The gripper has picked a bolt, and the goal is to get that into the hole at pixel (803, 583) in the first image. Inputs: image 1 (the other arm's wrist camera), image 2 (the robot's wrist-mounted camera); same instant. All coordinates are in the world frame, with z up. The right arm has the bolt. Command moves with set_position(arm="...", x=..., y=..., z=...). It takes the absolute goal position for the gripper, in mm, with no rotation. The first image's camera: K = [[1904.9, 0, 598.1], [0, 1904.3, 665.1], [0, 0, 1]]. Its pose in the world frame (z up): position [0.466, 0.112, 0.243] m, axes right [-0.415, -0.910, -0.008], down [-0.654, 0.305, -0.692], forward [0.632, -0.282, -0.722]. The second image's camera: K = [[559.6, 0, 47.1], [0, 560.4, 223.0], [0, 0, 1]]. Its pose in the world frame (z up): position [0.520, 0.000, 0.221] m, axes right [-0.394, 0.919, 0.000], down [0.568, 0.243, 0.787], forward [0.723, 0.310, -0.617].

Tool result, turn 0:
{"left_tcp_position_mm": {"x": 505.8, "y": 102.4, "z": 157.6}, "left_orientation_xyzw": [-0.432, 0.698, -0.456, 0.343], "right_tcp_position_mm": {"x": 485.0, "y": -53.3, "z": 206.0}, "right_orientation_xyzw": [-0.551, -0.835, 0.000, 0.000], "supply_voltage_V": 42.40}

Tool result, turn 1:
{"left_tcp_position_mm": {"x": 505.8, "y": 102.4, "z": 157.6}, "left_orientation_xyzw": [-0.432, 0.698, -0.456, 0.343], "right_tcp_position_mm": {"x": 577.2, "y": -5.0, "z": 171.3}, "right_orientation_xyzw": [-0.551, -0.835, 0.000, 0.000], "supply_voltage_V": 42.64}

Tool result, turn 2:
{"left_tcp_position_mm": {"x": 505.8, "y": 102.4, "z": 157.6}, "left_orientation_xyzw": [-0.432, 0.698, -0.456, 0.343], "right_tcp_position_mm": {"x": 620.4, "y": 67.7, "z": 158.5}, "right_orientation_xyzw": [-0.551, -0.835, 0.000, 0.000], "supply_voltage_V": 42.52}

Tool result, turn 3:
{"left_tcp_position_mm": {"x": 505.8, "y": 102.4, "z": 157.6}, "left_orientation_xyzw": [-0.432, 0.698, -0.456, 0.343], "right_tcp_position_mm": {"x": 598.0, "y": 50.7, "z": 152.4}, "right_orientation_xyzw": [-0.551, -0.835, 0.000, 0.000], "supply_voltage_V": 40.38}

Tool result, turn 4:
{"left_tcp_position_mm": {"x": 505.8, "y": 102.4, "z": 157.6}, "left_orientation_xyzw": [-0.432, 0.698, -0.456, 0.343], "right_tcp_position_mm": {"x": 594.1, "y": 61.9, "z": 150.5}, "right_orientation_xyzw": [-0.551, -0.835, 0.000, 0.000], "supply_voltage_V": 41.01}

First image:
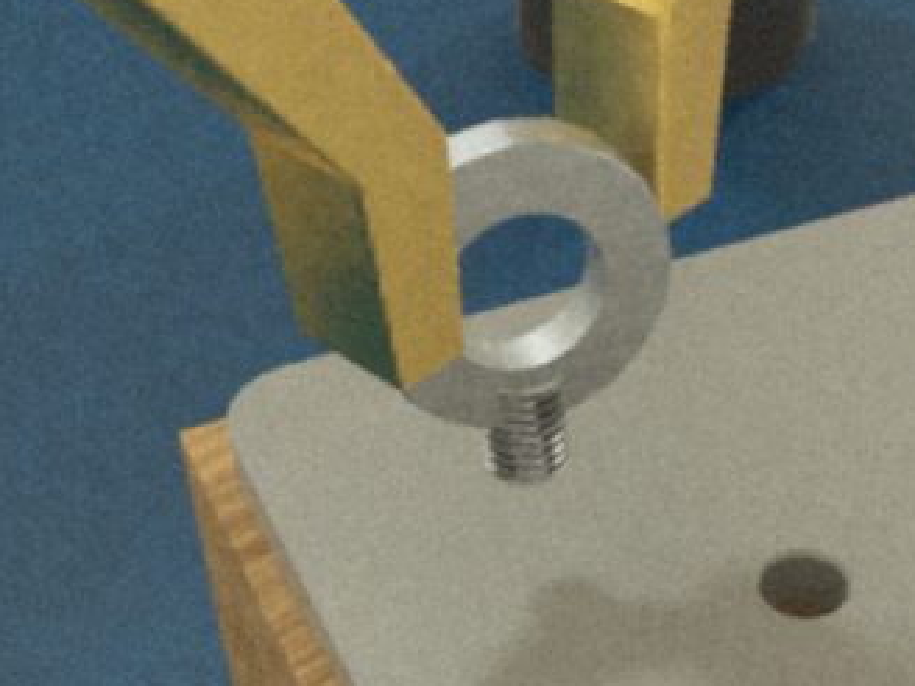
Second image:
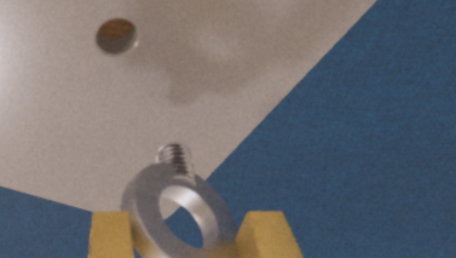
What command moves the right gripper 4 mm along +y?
set_position(arm="right", x=594.1, y=65.9, z=150.5)
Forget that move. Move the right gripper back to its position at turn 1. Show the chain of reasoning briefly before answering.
Now at {"x": 594.1, "y": 61.9, "z": 150.5}
Move by {"x": -16.9, "y": -66.9, "z": 20.8}
x: 594.1 - 16.9 = 577.2
y: 61.9 - 66.9 = -5.0
z: 150.5 + 20.8 = 171.3
So: set_position(arm="right", x=577.2, y=-5.0, z=171.3)
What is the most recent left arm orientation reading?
[-0.432, 0.698, -0.456, 0.343]
